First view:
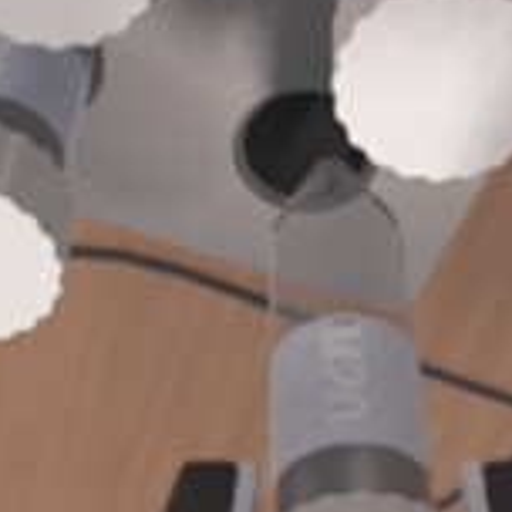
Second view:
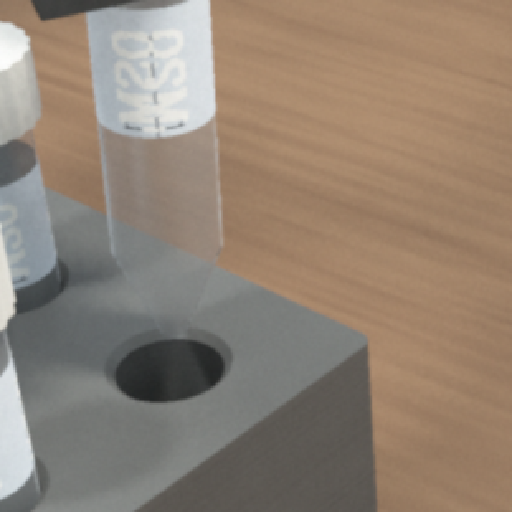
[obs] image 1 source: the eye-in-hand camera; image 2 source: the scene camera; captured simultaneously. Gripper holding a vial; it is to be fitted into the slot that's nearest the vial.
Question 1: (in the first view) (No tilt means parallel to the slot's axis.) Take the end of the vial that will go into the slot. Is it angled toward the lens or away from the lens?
Toward the lens

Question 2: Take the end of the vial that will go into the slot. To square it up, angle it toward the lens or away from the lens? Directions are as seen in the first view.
Away from the lens

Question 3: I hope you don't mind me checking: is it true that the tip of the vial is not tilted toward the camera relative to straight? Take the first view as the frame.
No

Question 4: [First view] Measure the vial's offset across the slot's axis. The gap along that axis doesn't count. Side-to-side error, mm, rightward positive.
4 mm

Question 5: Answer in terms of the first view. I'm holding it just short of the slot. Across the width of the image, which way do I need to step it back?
To the left.

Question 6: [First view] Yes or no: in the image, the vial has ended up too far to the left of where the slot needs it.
No

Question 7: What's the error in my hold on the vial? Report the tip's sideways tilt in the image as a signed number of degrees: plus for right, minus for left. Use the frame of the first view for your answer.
-2°
